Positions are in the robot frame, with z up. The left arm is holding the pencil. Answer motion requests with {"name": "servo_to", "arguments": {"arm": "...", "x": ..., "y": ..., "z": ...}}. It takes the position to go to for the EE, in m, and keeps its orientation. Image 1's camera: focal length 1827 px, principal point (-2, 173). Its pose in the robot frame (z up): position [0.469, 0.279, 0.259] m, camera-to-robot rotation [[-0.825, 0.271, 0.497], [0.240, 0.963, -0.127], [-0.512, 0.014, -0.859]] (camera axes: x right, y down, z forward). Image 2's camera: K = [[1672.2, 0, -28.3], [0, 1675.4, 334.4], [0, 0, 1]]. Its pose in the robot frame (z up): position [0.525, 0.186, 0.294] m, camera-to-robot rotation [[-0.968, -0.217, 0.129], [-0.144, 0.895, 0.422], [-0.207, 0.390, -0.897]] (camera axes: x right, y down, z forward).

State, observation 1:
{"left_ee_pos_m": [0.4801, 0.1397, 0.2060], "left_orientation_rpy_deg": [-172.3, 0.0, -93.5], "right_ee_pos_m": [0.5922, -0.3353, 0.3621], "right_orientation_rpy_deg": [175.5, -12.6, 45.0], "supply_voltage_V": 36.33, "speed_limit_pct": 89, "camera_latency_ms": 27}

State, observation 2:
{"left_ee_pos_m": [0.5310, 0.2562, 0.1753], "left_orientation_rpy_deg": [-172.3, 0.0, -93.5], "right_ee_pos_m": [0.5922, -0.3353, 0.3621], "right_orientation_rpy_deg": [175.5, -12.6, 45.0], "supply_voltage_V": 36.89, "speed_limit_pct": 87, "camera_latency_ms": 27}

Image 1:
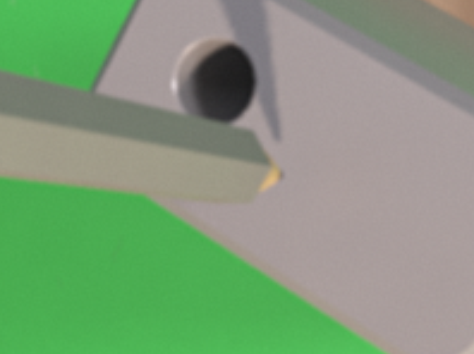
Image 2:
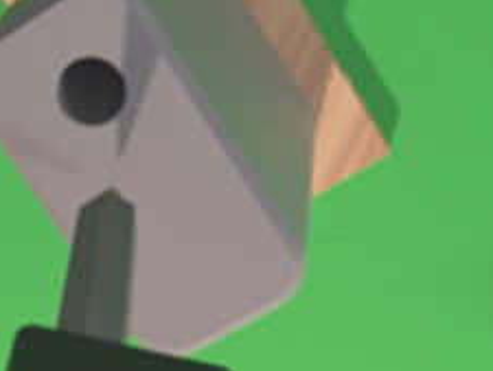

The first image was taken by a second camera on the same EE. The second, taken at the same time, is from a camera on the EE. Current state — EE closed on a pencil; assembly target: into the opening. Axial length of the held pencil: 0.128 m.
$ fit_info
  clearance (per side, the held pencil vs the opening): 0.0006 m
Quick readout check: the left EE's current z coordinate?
0.1753
